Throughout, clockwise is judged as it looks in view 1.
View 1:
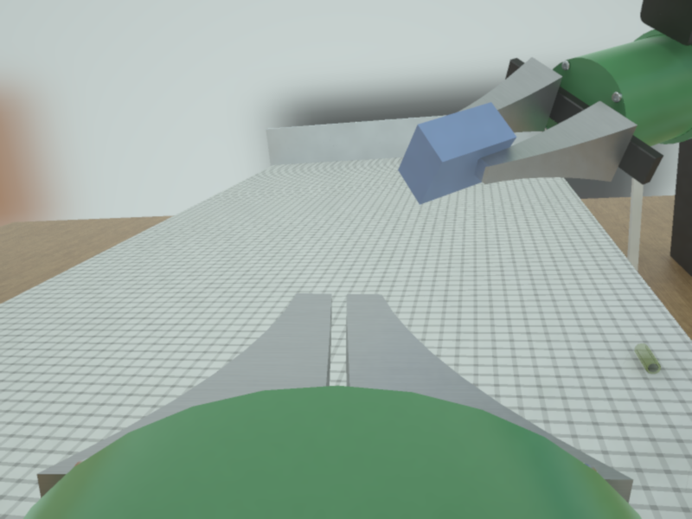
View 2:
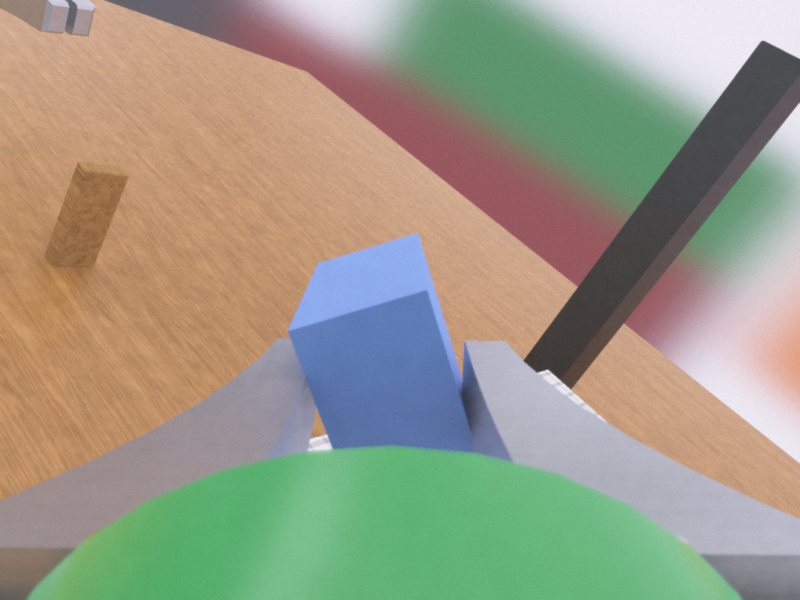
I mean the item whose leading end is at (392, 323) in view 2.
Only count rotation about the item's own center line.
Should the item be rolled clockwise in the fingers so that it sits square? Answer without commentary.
No
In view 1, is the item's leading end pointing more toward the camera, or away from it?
Toward
